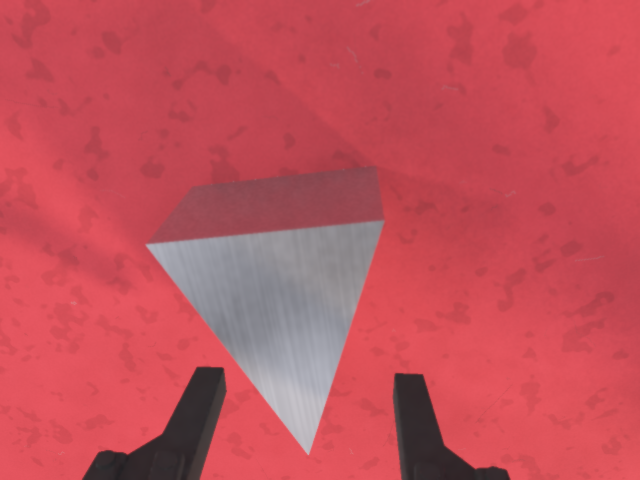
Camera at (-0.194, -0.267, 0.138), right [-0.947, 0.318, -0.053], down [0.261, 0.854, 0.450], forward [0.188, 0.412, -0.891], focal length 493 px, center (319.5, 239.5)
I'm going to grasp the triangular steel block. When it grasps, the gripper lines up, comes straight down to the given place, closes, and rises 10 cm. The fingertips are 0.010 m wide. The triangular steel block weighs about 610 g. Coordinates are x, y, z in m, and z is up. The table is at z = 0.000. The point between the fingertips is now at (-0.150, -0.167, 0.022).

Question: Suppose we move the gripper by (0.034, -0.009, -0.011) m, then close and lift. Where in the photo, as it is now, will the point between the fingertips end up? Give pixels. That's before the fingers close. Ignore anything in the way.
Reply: (206, 359)

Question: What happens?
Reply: A finger hits the triangular steel block on the way in.

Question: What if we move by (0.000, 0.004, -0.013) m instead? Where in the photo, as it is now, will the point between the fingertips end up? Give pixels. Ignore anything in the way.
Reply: (315, 364)
